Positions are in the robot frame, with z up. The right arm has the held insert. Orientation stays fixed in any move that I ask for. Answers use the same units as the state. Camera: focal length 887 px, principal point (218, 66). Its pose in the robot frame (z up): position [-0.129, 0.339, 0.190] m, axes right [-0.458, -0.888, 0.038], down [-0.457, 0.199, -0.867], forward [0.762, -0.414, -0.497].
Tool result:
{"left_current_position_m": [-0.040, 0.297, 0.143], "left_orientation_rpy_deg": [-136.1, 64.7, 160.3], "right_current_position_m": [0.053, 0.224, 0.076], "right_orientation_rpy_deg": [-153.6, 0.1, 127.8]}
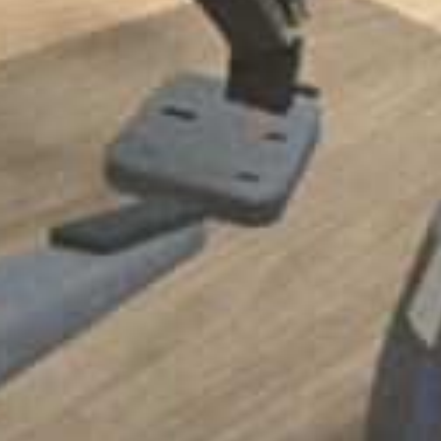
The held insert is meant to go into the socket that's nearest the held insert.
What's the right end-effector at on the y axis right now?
0.224 m

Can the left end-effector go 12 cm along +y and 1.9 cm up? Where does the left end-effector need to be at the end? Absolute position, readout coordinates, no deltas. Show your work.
Now at [-0.040, 0.297, 0.143]
Move by [0.000, 0.120, 0.019]
x: -0.040 + 0.000 = -0.040
y: 0.297 + 0.120 = 0.417
z: 0.143 + 0.019 = 0.162
=> [-0.040, 0.417, 0.162]
